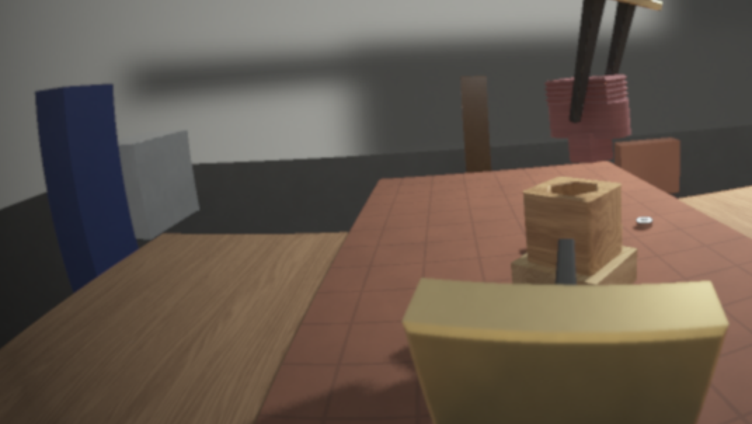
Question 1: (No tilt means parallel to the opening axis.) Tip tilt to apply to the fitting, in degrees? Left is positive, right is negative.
+3°
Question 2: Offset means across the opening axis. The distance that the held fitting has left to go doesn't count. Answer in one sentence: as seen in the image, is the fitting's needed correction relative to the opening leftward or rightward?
Its needed correction is leftward.
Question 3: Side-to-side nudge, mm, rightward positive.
-12.7 mm
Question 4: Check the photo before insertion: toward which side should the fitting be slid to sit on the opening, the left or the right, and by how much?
The left, 12.7 mm
